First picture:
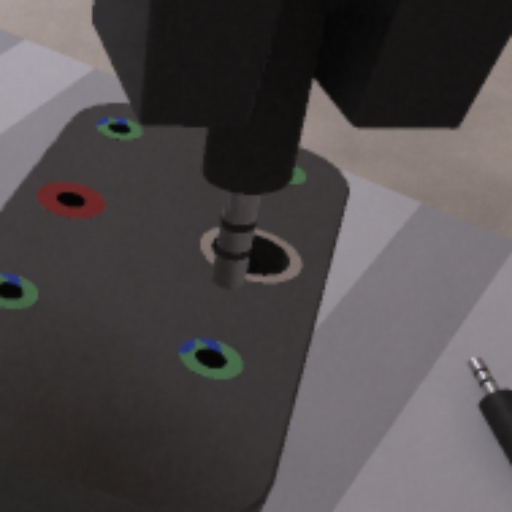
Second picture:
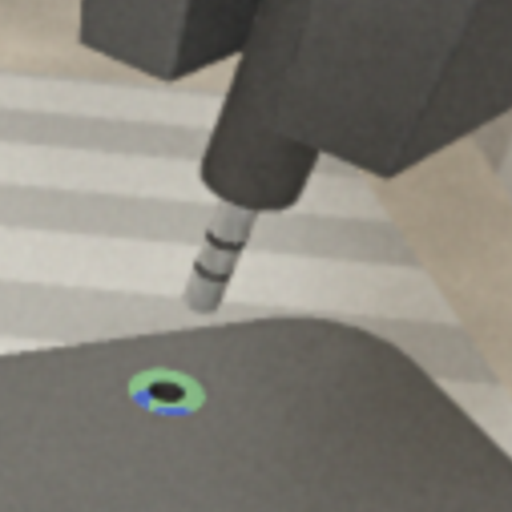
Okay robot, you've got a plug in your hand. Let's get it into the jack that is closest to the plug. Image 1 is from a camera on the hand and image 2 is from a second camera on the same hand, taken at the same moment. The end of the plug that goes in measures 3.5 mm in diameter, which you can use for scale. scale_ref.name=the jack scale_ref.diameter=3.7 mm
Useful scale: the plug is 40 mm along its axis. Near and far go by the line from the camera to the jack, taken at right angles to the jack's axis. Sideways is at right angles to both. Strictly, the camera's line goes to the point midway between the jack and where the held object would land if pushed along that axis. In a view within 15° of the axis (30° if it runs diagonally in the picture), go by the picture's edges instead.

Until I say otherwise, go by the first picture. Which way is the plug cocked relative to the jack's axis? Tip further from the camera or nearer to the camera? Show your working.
If it were straight, the plug would be seen about 58° from end-on
It's seen about 54° from end-on
Its back end leans 58 - 54 = 4° nearer to the camera, so its tip points further from the camera
Answer: Further
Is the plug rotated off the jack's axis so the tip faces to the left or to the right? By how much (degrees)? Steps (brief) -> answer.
Tip at [227, 282]
20 mm back along its center line: [256, 117]
If it were straight, that would be at [288, 117]
The difference has a component of 29.8 px to the left
At about 10.73 px/mm, that's 29.8 / 10.73 = 2.8 mm
Its back end leans asin(2.8 / 20) = 8° that way, so its tip points to the right
Answer: Right, 8°
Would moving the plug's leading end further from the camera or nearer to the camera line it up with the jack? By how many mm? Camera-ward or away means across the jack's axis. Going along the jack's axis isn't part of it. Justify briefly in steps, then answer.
The first picture: tip at [227, 282], jack at [210, 358]
The second picture: tip at [198, 305], jack at [166, 392]
Let g be the gap along the axis, d the offset away from the first picture's camera, and s the offset to the right in the first picture
s ≈ -1.2 mm
In the first picture it looks 8.5 mm out along the axis: 0.81 g + 0.59 d = 8.5
In the second picture it looks 8.5 mm out along the axis: 0.8 g - 0.31 d + 0.51 s = 8.5
Solving: g = 11.1 mm, d = -0.8 mm
Answer: Further, 0.8 mm
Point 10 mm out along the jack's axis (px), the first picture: [236, 290]
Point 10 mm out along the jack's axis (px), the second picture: [184, 308]
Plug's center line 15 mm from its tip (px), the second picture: [253, 171]
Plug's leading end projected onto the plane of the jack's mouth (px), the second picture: [178, 398]
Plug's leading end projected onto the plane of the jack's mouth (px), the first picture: [199, 358]
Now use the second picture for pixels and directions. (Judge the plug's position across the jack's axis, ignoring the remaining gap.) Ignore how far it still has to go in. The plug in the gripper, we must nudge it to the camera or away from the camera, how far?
Away from the camera, 0.6 mm.
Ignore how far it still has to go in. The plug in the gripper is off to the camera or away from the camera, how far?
To the camera, 0.6 mm.
